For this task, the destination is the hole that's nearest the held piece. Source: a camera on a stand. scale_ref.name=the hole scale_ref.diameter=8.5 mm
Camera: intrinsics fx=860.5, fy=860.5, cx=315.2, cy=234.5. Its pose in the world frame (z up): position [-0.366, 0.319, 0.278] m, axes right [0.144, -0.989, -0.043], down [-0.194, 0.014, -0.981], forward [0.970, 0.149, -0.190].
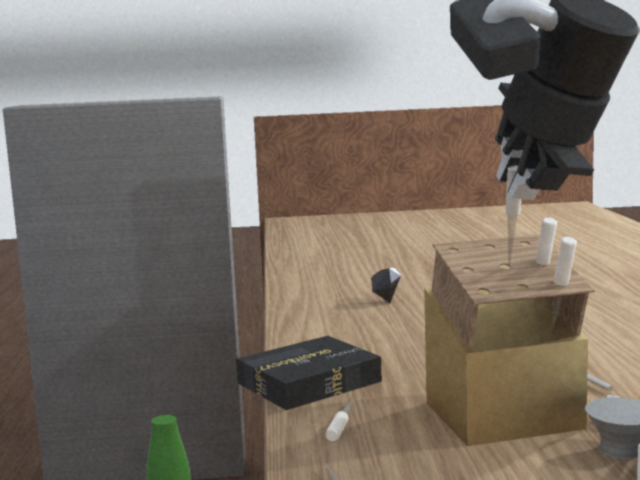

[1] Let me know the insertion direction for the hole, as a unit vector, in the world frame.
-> [0.29, 0.11, -0.95]

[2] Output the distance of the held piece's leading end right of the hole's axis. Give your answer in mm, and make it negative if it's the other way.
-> +2.6

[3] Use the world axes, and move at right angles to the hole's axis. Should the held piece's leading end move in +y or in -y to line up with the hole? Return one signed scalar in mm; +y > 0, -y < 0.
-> +2.8

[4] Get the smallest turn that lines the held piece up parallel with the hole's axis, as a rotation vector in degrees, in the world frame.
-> [4, -3, 1]

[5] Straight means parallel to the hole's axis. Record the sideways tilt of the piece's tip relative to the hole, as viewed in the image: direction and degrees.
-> Right, 4°

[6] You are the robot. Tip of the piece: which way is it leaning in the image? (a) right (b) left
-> a
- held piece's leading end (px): (509, 264)
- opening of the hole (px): (505, 266)
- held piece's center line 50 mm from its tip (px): (513, 203)
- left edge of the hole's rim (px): (499, 265)
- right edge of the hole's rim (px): (511, 267)
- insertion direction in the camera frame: [-0.03, 0.88, 0.48]
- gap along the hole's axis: 0.7 mm
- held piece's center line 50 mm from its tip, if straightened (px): (518, 205)
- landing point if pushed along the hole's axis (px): (509, 265)
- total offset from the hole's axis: 3.3 mm
